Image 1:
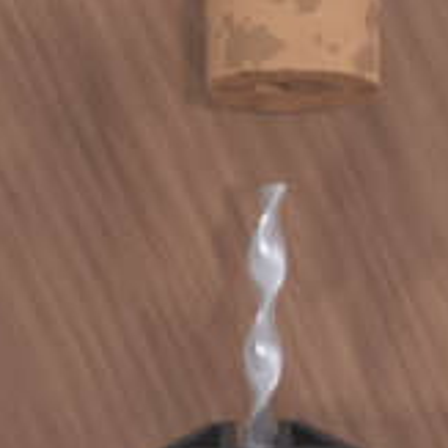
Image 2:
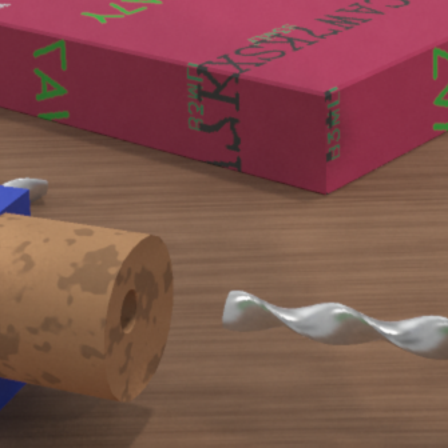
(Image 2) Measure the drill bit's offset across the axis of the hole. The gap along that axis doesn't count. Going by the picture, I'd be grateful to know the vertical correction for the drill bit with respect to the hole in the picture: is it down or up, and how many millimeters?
Down, 2.2 mm
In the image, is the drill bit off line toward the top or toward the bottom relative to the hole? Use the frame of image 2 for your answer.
Toward the top
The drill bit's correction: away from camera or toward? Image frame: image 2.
Away from the camera.
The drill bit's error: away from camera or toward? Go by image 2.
Toward the camera.
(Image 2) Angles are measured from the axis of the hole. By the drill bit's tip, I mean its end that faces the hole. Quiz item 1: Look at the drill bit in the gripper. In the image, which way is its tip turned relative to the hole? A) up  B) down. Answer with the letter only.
B
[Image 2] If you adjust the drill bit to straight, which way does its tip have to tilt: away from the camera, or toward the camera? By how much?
Toward the camera, 4.9 degrees
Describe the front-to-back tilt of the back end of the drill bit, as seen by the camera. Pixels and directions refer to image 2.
Leaning toward the camera
